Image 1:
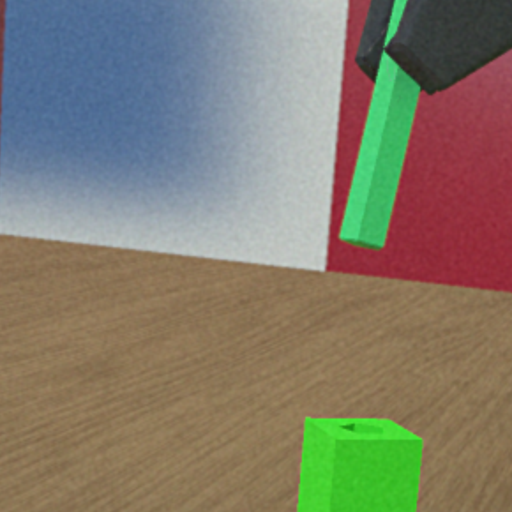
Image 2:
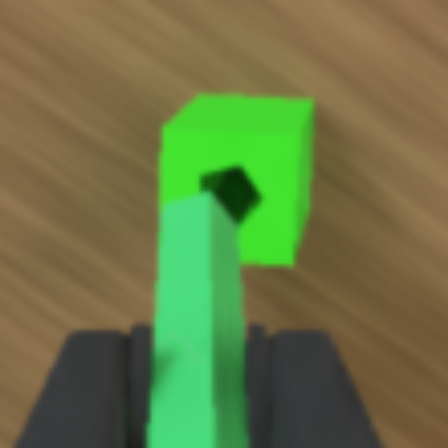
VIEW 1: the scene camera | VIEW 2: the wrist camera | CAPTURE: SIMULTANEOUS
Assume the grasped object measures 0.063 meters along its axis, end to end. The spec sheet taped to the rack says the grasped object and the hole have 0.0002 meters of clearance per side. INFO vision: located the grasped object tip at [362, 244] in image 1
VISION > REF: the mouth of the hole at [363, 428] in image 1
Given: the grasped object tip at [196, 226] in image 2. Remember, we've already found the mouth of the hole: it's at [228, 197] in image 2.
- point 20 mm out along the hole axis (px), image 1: [375, 302]
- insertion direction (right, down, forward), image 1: [-0.10, 0.98, 0.18]
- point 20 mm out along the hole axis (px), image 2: [204, 236]
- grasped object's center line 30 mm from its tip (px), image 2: [195, 399]
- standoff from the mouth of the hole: 28.7 mm
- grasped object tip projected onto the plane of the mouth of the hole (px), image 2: [231, 171]
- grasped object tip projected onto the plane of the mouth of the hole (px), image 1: [345, 428]

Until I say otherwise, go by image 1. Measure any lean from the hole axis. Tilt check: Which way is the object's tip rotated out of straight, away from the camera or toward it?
The tip is rotated 11° toward the camera.

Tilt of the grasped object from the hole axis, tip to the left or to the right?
left

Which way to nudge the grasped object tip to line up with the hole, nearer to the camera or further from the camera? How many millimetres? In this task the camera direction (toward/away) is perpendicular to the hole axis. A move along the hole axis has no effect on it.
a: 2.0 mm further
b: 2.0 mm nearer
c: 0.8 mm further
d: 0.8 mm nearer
c

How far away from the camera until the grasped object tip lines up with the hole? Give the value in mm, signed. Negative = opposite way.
0.8

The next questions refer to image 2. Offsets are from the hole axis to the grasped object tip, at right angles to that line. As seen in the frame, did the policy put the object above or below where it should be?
Above

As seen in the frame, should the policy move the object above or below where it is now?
Below
